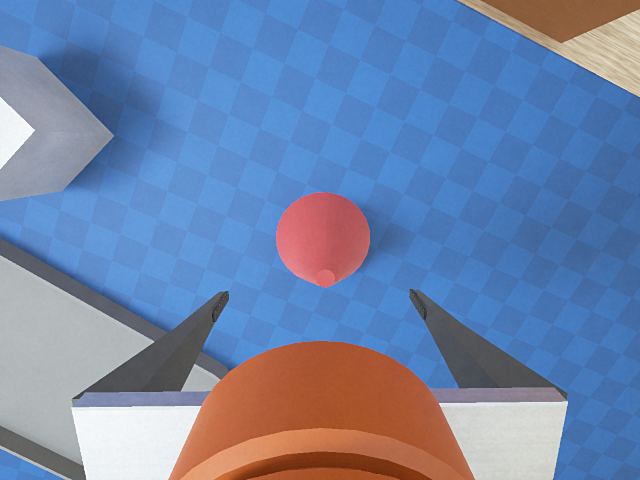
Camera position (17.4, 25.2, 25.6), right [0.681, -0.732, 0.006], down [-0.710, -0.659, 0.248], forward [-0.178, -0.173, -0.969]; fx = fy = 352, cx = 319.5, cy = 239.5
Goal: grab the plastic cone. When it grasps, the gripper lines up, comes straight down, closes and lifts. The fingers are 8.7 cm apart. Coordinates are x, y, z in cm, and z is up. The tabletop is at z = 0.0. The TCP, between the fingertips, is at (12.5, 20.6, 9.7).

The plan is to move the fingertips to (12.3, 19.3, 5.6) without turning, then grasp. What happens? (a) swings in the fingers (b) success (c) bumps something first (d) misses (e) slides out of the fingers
e

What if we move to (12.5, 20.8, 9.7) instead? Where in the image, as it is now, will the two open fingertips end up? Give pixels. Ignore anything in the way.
(224, 291) and (405, 289)

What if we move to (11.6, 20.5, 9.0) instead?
(222, 303) and (393, 301)

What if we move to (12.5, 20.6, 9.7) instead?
(229, 295) and (409, 293)

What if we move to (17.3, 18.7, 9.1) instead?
(325, 247) and (503, 245)
